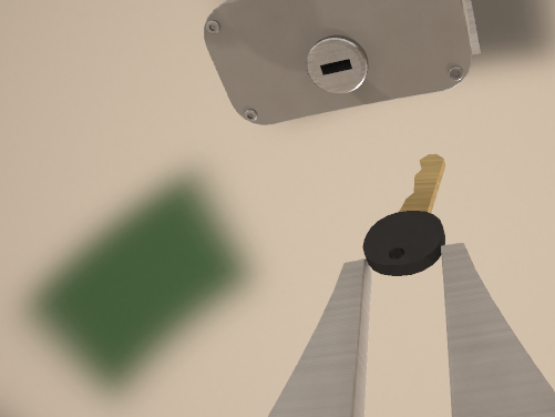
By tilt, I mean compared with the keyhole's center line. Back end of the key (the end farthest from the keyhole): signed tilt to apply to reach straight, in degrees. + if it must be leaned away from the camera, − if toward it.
-4°
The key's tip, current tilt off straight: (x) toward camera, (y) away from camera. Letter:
x
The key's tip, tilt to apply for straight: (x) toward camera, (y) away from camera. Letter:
y
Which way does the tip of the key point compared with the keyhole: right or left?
Right
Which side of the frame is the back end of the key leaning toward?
Left
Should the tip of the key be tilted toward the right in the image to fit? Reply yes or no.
no
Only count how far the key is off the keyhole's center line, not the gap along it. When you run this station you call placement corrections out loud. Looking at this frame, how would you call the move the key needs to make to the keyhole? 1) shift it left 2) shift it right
1
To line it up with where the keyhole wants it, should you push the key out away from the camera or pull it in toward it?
Pull in
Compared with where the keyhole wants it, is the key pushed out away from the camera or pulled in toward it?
Pushed out
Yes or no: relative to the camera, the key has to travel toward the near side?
Yes
